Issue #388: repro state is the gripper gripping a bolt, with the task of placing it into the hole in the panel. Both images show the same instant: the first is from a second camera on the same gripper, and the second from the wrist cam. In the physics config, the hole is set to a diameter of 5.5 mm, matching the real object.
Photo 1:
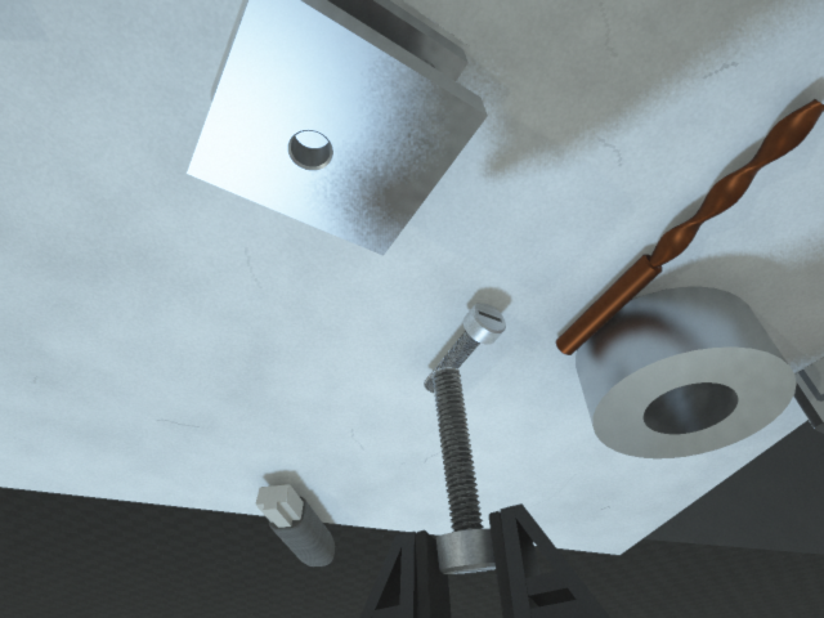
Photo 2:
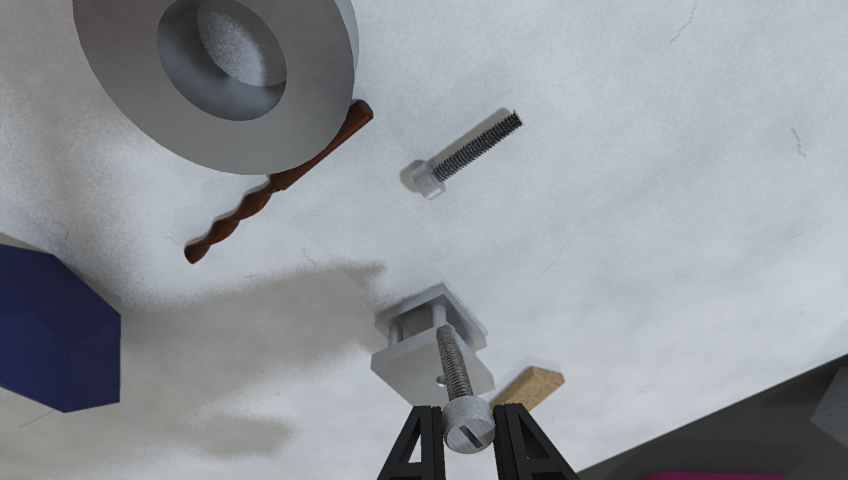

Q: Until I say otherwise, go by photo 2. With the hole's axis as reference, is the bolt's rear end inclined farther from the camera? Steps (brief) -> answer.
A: Tip at (445, 332)
30 mm back along its center line: (470, 434)
If it were straight, that would be at (456, 457)
The difference has a component of 17.4 px closer to the camera
At about 2.9 px/mm, that's 17.4 / 2.9 = 6.0 mm
Its rear end leans asin(6.0 / 30) = 12° that way, so its tip points farther from the camera
=> no
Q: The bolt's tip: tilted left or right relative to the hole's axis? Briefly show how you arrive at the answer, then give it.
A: Tip at (445, 332)
30 mm back along its center line: (470, 434)
If it were straight, that would be at (456, 457)
The difference has a component of 15.2 px right
At about 5.6 px/mm, that's 15.2 / 5.6 = 2.7 mm
Its rear end leans asin(2.7 / 30) = 5° that way, so its tip points left
=> left
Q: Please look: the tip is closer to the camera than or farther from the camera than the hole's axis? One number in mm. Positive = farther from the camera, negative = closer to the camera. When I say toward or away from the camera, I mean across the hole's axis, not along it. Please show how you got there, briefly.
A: Photo 2: tip at (445, 332), hole at (444, 380)
Photo 1: tip at (445, 372), hole at (310, 150)
Let g be the gap along the axis, d the offset away from photo 2's camera, and s the offset to the right in photo 2
s ≈ 1.3 mm
In photo 2 it looks -11.1 mm out along the axis: 0.82 g + 0.58 d = -11.1
In photo 1 it looks 32.1 mm out along the axis: 0.5 g - 0.61 d + 0.61 s = 32.1
Solving: g = 14.4 mm, d = -39.5 mm
=> -39.5
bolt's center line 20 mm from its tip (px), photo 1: (462, 494)
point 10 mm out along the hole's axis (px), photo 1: (305, 191)
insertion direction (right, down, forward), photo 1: [-0.07, -0.73, 0.68]
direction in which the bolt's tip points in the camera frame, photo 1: [-0.10, -0.86, 0.51]
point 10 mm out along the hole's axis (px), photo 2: (447, 408)
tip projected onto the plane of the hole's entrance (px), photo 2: (441, 291)
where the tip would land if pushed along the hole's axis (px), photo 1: (437, 311)
